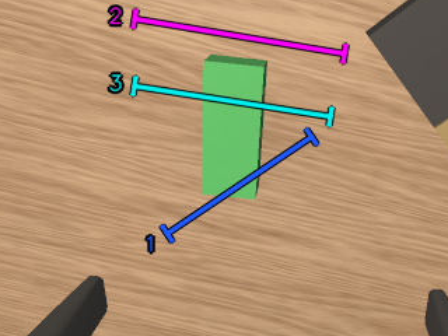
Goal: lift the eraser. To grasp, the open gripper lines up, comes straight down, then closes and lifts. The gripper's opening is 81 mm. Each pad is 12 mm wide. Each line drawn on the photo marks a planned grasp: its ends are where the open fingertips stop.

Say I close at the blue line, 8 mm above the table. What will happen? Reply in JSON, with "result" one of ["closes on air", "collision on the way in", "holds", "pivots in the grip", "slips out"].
{"result": "slips out"}
